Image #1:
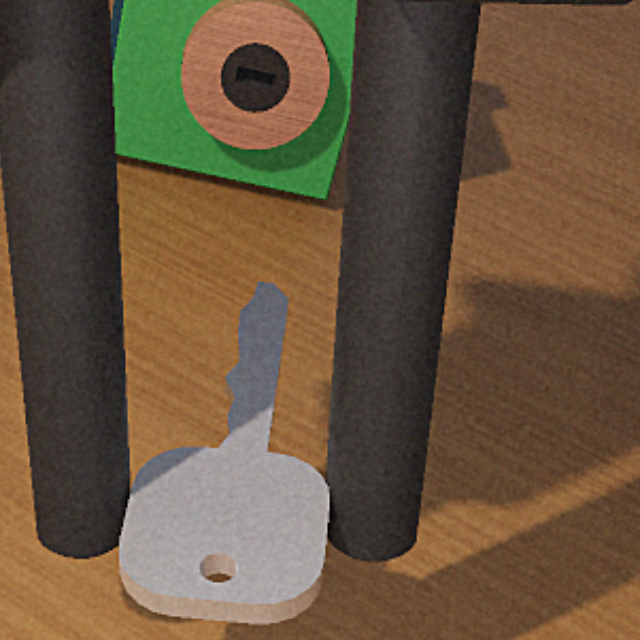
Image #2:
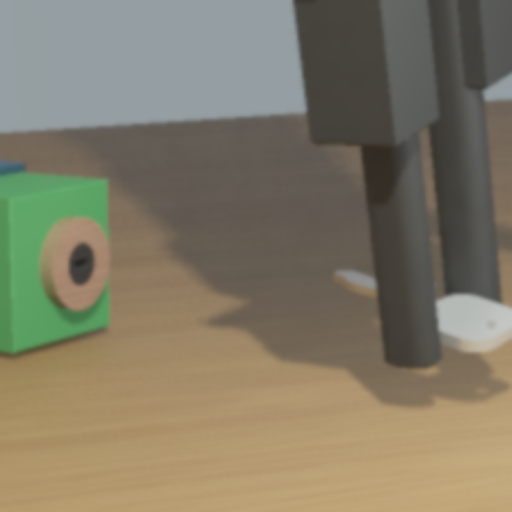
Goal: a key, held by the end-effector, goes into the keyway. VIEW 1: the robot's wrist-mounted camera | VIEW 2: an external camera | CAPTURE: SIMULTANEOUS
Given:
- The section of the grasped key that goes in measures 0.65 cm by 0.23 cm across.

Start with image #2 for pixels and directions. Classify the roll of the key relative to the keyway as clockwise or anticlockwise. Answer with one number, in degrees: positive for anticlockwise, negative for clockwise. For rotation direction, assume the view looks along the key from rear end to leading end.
12

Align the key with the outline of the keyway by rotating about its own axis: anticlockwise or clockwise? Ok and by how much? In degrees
12° clockwise

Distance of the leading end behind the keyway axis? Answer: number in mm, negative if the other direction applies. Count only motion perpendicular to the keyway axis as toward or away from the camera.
-1.2

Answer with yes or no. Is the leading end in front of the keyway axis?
yes

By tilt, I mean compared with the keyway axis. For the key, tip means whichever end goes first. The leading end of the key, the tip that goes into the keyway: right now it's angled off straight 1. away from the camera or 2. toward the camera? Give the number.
1

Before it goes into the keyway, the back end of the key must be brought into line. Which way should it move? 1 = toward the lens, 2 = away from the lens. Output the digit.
2

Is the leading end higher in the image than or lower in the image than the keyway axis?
higher

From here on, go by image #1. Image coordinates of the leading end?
(265, 289)

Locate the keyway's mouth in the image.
(255, 78)

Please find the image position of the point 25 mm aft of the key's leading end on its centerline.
(243, 425)

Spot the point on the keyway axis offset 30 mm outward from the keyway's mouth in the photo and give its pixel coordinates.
(256, 147)

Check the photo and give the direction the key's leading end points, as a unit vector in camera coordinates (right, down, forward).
[0.11, -0.75, 0.65]

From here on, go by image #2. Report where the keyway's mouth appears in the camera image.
(81, 264)

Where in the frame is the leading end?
(336, 275)

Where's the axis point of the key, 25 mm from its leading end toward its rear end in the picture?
(414, 303)

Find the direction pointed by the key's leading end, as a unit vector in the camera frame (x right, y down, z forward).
[-0.72, -0.35, 0.60]

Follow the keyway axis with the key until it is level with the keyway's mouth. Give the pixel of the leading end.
(80, 247)

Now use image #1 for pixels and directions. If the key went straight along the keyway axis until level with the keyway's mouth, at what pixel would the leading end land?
(260, 51)

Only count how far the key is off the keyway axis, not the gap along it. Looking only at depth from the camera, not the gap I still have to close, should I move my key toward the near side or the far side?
Toward the far side.

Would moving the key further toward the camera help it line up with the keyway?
No

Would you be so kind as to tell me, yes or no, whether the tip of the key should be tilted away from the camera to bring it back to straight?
Yes
